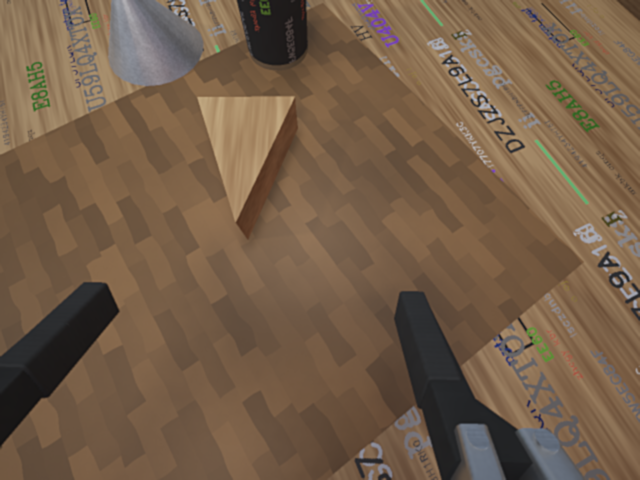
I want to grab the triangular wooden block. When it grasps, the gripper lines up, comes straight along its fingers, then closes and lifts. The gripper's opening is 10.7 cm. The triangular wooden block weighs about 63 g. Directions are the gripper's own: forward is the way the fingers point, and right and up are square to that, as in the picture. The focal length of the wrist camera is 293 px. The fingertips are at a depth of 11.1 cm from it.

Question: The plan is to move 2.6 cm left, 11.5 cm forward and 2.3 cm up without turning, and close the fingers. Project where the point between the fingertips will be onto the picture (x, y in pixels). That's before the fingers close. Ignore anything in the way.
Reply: (249, 156)

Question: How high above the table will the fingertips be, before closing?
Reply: 2.5 cm

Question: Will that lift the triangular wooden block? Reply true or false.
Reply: true

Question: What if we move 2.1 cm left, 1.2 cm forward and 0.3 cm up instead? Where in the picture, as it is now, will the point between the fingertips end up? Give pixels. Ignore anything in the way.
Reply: (208, 274)

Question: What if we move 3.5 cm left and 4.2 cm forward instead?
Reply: (203, 240)
